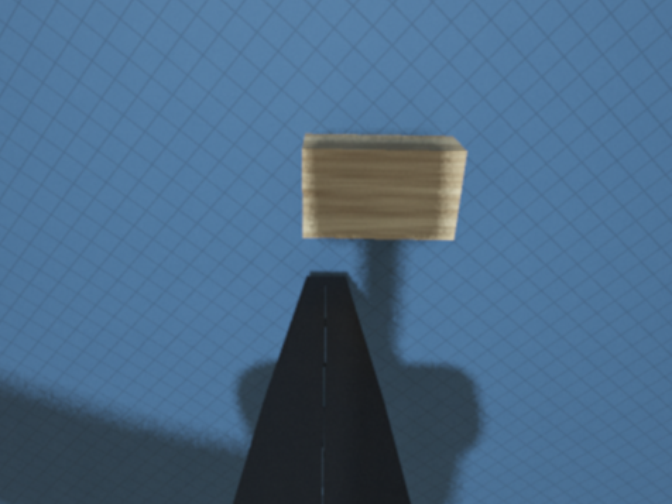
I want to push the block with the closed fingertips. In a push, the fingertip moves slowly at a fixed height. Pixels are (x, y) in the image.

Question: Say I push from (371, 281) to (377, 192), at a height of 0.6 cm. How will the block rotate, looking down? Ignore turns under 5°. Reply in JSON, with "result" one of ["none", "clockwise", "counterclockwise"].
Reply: {"result": "none"}
